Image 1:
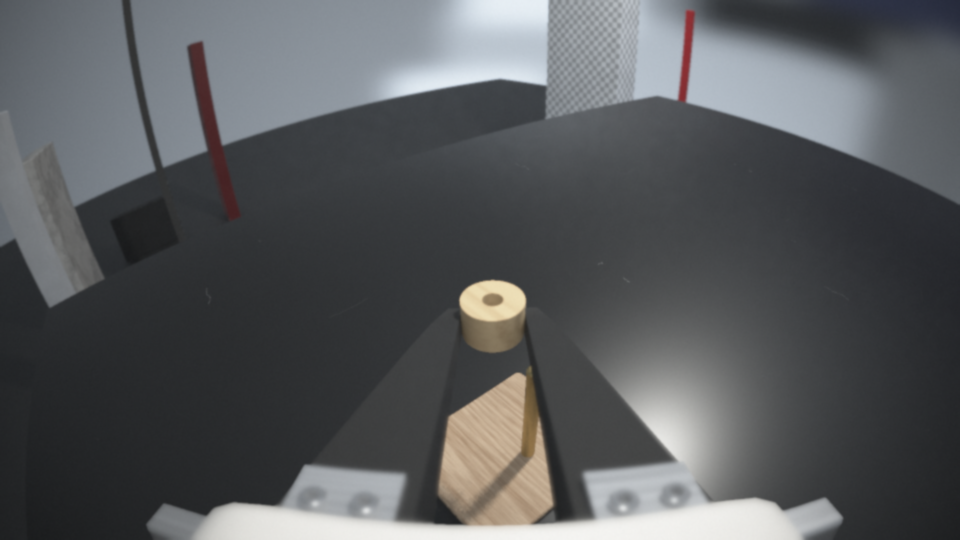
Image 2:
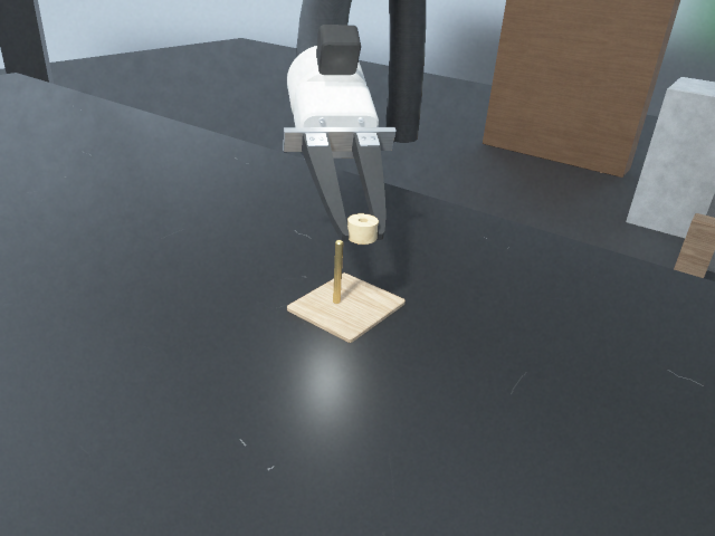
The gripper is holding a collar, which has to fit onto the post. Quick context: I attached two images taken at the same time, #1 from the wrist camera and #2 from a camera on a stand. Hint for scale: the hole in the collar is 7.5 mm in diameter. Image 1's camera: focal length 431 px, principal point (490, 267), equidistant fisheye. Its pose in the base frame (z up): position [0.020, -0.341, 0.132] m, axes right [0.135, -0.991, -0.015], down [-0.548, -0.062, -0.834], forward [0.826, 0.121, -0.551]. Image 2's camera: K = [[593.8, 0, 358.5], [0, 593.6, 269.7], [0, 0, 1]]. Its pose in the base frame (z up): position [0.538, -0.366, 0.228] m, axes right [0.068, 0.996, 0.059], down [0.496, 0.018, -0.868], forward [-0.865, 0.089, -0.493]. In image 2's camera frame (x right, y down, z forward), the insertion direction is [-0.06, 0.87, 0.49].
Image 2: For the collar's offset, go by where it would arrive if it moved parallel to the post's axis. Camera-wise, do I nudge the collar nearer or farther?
farther

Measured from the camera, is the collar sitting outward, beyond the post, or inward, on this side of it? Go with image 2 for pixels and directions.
Inward

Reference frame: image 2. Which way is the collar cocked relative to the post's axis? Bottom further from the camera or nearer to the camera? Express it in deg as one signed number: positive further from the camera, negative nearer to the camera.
0

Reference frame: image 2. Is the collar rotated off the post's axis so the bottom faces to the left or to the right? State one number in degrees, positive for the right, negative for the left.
0

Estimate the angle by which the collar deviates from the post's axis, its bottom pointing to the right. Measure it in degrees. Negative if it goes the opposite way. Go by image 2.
0

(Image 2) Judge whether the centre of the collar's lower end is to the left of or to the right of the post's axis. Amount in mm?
17 mm right

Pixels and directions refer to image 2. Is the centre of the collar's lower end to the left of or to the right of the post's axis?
right
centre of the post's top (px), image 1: (535, 369)
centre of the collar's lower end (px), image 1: (493, 331)
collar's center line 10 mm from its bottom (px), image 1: (492, 309)
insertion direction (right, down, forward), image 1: [0.01, 0.83, 0.55]
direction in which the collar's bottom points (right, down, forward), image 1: [0.01, 0.83, 0.55]
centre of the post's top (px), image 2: (339, 241)
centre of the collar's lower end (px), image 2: (361, 237)
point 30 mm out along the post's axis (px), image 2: (341, 206)
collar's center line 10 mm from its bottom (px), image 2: (362, 225)
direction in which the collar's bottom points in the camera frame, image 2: [-0.06, 0.87, 0.49]
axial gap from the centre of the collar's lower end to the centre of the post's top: 9 mm
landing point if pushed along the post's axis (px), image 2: (361, 247)
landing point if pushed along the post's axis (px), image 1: (493, 347)
